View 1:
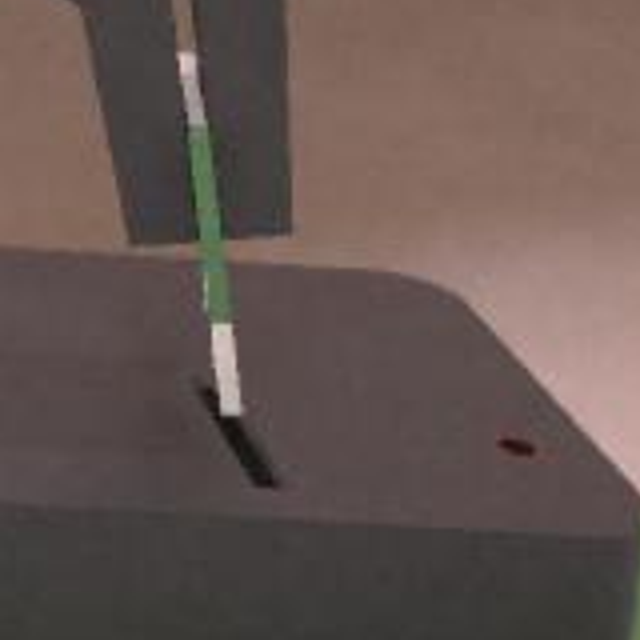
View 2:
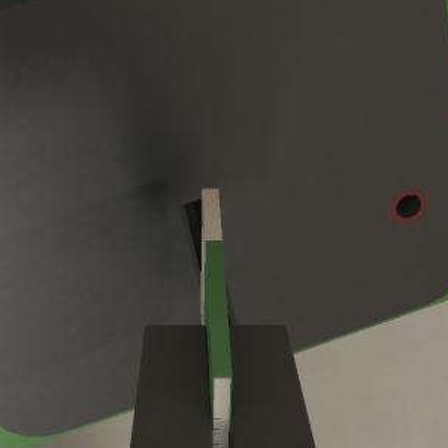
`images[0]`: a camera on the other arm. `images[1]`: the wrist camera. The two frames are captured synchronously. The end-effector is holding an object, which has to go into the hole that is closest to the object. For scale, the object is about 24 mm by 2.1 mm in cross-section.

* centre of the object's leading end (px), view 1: [224, 364]
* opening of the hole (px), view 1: [237, 431]
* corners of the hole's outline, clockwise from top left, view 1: [195, 381], [218, 382], [283, 486], [258, 484]
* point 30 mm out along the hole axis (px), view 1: [271, 168]
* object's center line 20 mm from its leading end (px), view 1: [204, 194]
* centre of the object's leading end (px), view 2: [209, 259]
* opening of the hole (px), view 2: [210, 272]
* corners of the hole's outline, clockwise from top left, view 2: [184, 207], [202, 202], [234, 334], [217, 339]
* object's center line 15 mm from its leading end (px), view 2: [213, 342]
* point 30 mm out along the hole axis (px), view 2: [277, 435]
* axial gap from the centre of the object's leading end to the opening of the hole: 5 mm
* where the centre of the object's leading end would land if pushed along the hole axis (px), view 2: [200, 238]
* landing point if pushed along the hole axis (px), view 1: [219, 404]
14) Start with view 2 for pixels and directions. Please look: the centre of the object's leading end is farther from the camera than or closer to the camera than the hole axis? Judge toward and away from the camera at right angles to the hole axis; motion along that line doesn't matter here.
closer
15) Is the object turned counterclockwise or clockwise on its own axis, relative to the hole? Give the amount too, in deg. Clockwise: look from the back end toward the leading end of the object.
12 degrees clockwise
